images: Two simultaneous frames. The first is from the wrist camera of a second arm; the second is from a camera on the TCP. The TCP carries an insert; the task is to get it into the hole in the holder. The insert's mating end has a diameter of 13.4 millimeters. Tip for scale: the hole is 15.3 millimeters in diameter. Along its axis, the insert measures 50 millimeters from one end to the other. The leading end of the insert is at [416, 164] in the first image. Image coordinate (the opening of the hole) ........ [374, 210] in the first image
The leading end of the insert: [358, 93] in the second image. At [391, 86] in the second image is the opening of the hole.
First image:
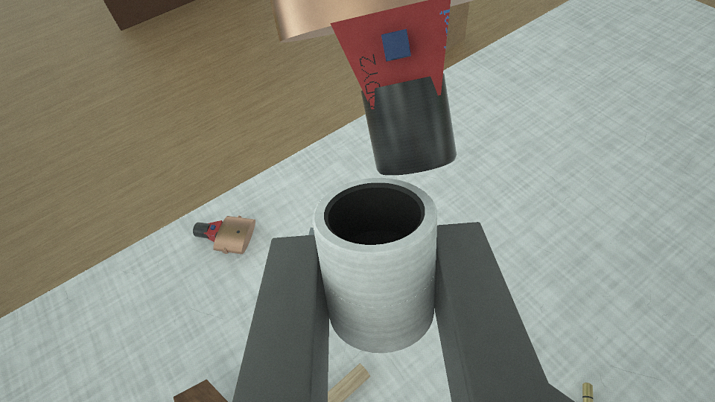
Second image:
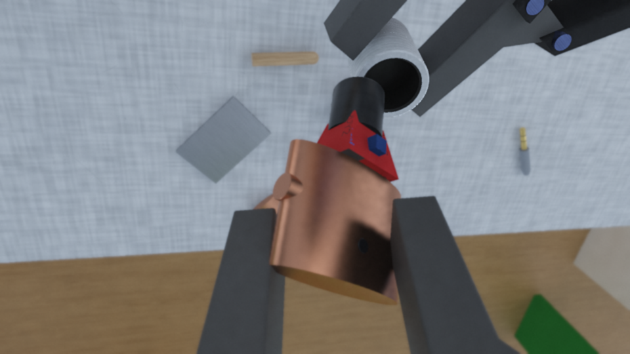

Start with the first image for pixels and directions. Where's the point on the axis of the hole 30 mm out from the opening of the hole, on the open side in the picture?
[360, 19]
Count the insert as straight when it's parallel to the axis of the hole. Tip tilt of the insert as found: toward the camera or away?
As found, the tip is tilted 21° toward the camera.
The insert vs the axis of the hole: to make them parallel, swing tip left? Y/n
yes
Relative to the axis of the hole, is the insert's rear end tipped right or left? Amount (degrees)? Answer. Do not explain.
left, 9°
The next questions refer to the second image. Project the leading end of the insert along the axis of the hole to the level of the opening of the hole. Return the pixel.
[356, 84]
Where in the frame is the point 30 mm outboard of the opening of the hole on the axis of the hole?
[414, 156]
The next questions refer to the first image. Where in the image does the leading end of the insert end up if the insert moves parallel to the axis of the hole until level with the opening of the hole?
[416, 188]
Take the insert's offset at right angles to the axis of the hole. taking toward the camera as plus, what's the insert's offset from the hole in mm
-6.0 mm
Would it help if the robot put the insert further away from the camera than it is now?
No
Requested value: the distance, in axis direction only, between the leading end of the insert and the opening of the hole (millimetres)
4.8 mm
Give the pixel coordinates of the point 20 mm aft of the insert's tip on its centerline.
[394, 40]
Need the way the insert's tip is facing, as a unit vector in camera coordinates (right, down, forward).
[0.20, 0.95, 0.24]
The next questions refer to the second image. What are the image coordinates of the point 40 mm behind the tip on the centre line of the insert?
[344, 240]
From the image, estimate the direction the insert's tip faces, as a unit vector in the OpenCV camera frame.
[0.13, -0.89, 0.44]
